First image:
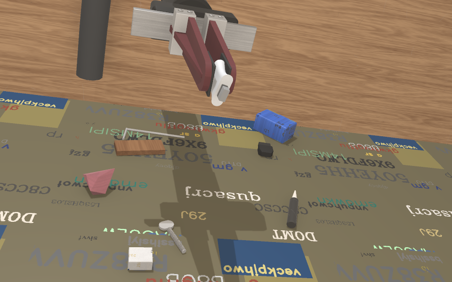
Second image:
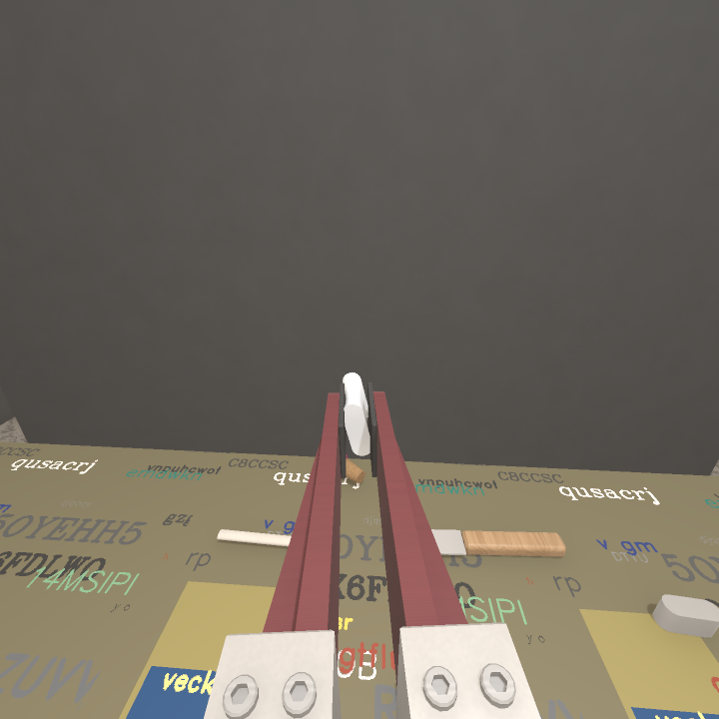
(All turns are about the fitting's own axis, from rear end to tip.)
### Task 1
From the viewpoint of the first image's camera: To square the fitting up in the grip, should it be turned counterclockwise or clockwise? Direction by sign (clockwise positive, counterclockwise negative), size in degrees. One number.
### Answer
-12
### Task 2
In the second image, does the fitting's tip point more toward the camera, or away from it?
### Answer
away
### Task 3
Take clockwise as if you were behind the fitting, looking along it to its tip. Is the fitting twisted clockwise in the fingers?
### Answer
no
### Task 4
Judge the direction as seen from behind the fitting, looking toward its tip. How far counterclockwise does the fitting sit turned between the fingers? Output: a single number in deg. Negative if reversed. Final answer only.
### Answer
12
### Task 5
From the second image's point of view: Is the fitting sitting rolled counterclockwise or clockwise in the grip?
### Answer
counterclockwise
